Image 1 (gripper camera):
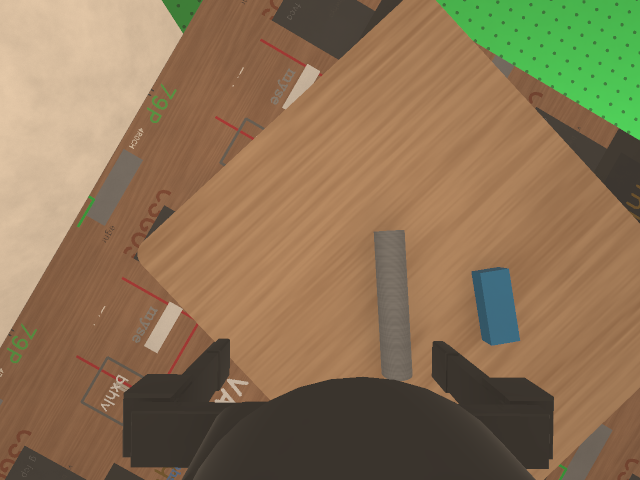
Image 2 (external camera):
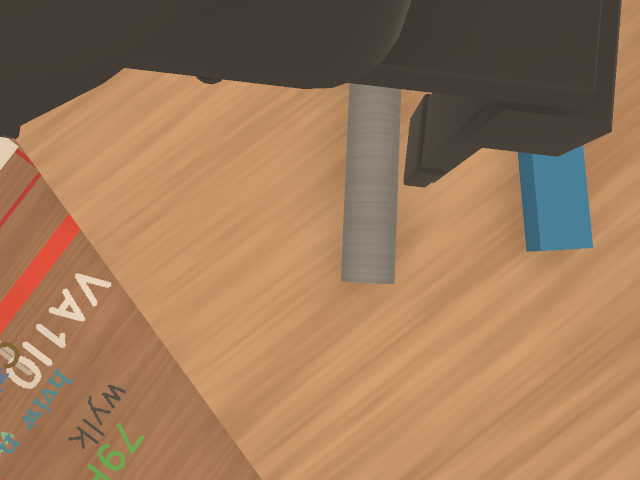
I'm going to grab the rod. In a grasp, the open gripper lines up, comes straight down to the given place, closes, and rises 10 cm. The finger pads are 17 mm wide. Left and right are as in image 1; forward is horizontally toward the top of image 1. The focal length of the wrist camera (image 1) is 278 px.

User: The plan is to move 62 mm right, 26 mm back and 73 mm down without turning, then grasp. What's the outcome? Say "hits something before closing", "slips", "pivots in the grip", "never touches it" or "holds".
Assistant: holds
